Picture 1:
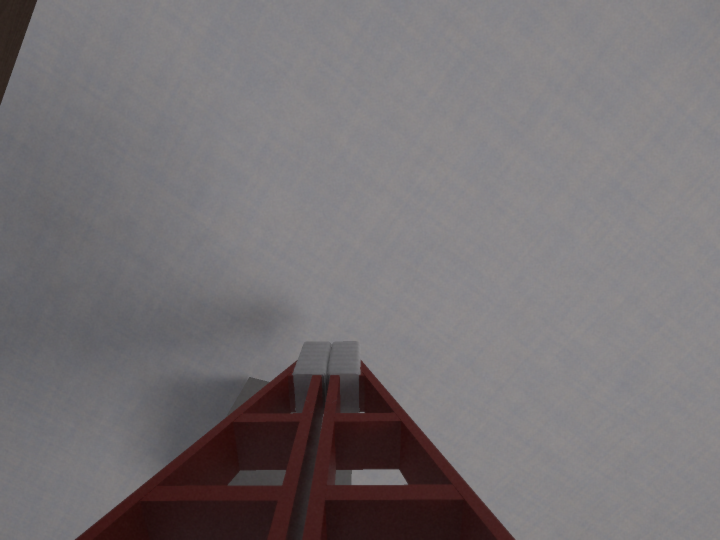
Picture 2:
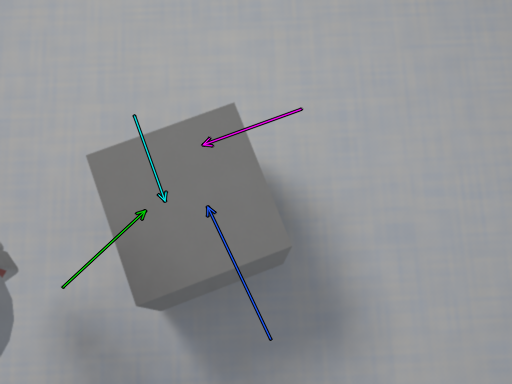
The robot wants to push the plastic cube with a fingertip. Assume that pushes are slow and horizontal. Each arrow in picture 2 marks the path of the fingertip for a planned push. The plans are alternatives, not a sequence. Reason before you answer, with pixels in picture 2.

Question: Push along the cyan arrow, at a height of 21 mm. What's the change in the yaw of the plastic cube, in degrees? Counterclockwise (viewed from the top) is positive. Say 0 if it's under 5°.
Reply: Center of mass: [194, 215]
Path: [134, 115] to [164, 200]
Looking along the push, its line passes 9 mm right of the center of mass.
Pushing on the right turns it counterclockwise.
Answer: 20

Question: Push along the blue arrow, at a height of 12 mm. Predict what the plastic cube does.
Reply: Center of mass: [194, 215]
Path: [270, 339] to [207, 207]
Looking along the push, its line passes 6 mm right of the center of mass.
Pushing on the right turns it counterclockwise.
Answer: It slides, and turns counterclockwise by about 20° (seen from above).
